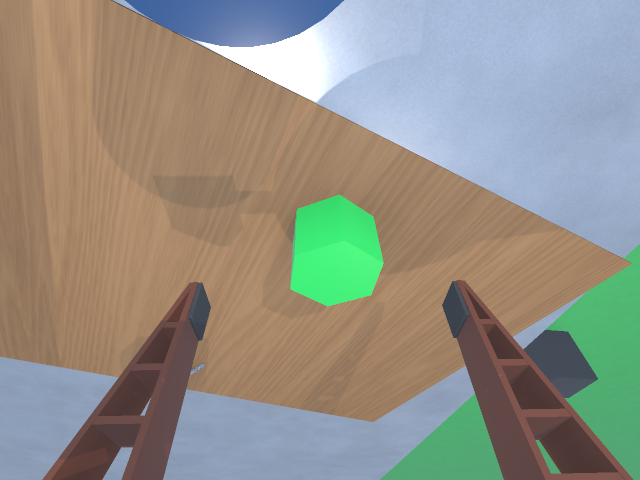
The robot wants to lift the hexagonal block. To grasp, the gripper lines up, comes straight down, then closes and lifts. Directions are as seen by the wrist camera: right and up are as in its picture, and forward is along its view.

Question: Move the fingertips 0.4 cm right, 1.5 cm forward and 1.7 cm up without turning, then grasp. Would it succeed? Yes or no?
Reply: Yes

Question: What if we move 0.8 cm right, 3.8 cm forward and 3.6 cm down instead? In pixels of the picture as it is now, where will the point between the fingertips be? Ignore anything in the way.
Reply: [340, 349]

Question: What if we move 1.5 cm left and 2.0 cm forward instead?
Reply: [295, 287]

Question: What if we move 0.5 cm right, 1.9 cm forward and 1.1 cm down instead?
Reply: [337, 310]

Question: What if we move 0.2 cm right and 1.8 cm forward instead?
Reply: [331, 288]

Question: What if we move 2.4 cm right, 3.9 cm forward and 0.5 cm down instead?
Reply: [369, 291]

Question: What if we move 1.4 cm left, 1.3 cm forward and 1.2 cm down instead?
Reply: [297, 314]
